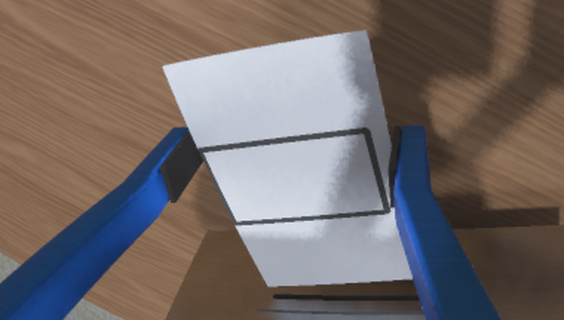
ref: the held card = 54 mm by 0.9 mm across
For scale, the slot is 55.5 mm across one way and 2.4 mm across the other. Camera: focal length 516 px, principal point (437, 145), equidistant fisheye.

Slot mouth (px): (350, 298)
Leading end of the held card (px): (342, 282)
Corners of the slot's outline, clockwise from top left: (274, 293), (432, 295), (432, 300), (272, 298)
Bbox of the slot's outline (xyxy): [272, 293, 432, 300]
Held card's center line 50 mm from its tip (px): (297, 166)
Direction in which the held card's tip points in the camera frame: [0.13, 0.80, 0.59]
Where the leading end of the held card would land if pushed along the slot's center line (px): (345, 295)

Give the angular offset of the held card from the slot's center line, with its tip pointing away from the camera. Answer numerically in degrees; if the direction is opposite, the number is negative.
+2

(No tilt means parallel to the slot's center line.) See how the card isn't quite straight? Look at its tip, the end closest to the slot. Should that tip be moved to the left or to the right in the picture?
Left

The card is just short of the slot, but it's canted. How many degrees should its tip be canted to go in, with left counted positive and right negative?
+6°

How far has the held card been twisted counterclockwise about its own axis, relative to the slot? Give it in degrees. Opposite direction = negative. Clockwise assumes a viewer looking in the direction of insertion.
0

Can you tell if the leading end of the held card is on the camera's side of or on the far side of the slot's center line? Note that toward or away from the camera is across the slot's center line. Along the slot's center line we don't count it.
Far side
